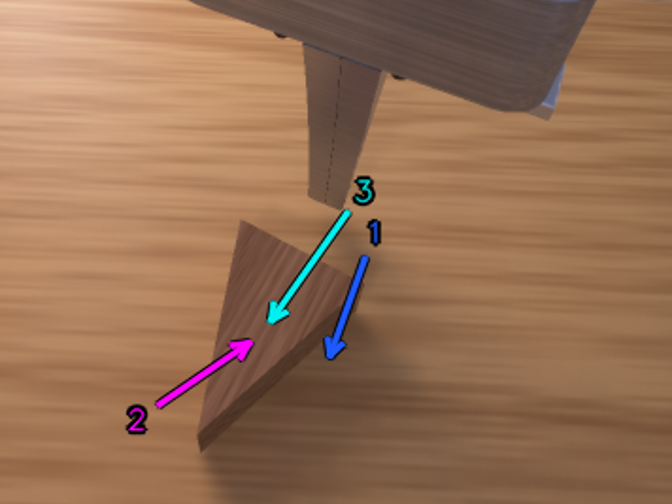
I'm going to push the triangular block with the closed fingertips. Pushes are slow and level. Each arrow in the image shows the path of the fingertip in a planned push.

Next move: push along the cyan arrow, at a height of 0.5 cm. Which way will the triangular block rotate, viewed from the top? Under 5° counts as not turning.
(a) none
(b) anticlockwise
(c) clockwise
a
